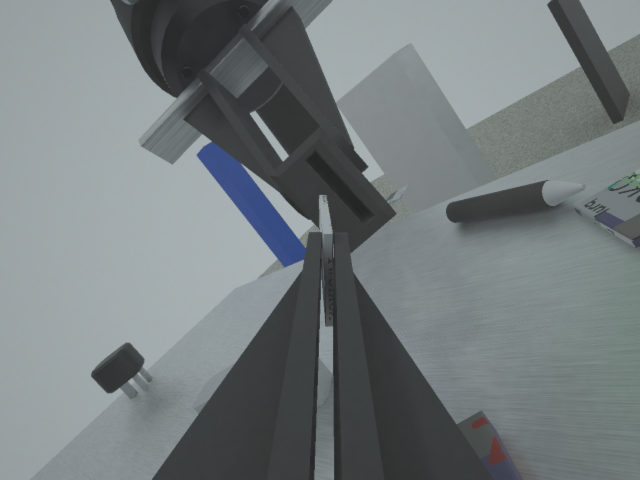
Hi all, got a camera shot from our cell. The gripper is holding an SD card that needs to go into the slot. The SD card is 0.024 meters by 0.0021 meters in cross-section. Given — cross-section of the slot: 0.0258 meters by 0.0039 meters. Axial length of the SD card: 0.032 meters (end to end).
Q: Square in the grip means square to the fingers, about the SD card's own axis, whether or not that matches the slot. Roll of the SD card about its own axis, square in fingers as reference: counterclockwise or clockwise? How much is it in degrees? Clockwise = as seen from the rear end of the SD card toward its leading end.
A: counterclockwise, 2.0 deg

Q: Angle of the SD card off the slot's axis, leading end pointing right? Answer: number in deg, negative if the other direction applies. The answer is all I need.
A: -3.1

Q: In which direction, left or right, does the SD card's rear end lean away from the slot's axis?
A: right

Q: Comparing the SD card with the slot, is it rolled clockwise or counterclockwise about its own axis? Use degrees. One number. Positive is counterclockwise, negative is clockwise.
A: -41.1

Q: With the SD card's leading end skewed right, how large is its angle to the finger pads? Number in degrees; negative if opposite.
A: -3.0

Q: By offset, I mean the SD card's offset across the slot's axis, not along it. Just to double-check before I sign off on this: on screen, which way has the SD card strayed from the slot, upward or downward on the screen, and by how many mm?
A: Downward, 13.2 mm

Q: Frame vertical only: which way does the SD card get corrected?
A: Toward the top

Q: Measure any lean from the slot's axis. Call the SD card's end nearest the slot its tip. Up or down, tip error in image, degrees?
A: Up 6.1°

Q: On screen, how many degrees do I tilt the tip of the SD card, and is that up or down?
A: 6.1°, down

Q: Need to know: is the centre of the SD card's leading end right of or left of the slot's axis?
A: left

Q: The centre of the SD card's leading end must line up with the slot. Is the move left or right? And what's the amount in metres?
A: right, 0.0049 m
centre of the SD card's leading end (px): [323, 233]
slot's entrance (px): [340, 188]
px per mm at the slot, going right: 3.4
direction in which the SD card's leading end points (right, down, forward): [-0.03, -0.36, 0.93]
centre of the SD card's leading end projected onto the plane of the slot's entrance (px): [323, 232]
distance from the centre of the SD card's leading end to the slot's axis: 0.0141 m
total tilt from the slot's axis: 6.9 deg
